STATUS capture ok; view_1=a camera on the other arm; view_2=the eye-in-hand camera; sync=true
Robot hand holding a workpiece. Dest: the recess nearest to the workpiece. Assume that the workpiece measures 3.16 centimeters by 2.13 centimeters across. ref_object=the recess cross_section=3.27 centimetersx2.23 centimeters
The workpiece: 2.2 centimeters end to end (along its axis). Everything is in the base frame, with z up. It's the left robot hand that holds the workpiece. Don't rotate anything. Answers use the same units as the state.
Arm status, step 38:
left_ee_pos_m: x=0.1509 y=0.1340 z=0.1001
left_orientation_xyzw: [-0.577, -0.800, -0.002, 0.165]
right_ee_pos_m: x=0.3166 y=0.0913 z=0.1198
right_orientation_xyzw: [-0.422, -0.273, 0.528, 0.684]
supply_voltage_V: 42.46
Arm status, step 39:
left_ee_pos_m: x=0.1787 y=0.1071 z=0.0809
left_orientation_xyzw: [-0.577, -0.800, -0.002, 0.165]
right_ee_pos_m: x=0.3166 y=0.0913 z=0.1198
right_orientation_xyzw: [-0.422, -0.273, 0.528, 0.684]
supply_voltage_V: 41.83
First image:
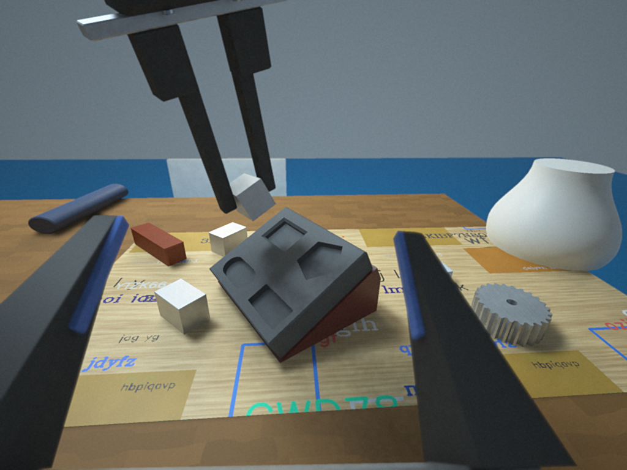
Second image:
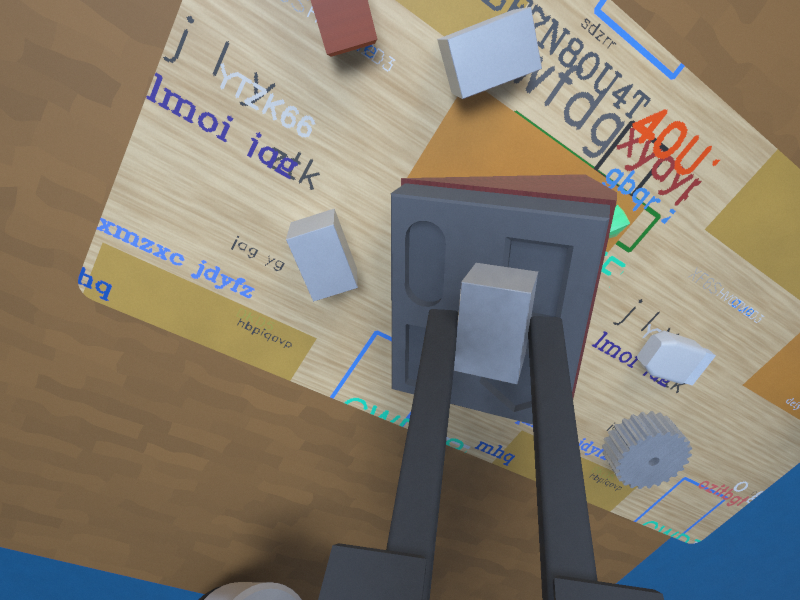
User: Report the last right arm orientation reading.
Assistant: [-0.422, -0.273, 0.528, 0.684]
